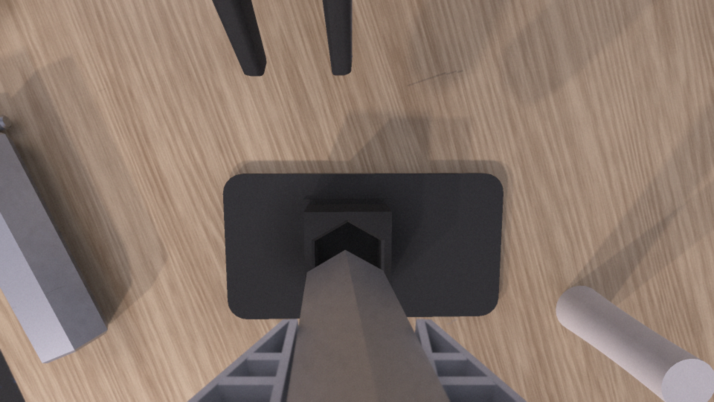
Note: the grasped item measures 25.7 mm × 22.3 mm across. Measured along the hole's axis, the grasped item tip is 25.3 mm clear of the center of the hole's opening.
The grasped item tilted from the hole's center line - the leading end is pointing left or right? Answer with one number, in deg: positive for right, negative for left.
-2

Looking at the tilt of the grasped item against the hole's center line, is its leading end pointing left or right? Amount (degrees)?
Left, 2°

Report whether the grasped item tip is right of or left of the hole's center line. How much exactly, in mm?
Left, 1.2 mm

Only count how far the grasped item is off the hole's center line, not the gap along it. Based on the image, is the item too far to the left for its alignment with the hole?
Yes

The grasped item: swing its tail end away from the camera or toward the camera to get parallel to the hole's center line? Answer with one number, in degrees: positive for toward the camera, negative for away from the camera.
-2

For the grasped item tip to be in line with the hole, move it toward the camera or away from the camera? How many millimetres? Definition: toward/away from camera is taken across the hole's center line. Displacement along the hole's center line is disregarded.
Toward, 2.4 mm

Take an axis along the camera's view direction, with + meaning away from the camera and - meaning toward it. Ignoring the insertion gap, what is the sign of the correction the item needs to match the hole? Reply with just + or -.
-

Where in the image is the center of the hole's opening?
[348, 260]

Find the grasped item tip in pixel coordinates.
[345, 291]

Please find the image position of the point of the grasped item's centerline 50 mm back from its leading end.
[358, 379]

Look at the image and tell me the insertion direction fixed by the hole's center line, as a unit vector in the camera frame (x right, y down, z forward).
[-0.03, -0.13, 0.99]

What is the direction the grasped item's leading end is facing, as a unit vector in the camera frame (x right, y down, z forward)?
[-0.07, -0.10, 0.99]

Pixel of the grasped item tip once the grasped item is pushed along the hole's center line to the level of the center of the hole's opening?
[344, 267]
